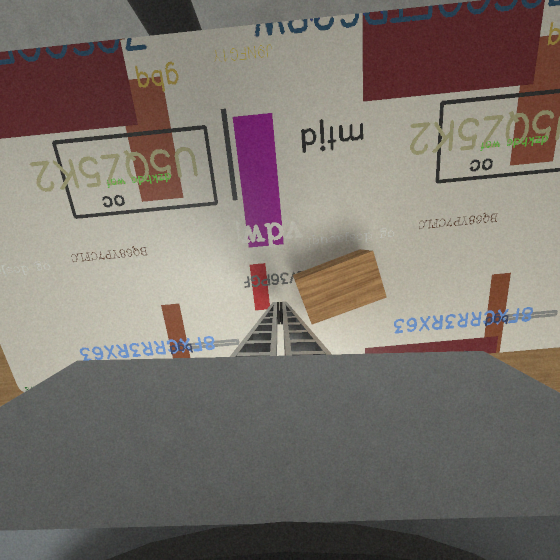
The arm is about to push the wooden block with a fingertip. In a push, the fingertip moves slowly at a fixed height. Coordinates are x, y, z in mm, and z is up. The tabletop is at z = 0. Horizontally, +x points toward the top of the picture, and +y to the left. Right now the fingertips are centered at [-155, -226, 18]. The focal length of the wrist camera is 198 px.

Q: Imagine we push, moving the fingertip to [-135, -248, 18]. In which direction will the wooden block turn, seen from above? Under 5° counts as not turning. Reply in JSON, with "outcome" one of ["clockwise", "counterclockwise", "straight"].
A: {"outcome": "clockwise"}

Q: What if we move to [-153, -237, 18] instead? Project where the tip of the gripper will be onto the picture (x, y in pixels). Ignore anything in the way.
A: [293, 307]

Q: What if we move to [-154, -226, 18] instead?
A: [279, 308]

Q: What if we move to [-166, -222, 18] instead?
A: [275, 321]

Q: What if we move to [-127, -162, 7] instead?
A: [205, 273]

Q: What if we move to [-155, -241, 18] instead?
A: [298, 309]

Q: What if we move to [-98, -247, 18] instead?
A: [307, 238]

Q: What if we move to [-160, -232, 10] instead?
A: [286, 311]
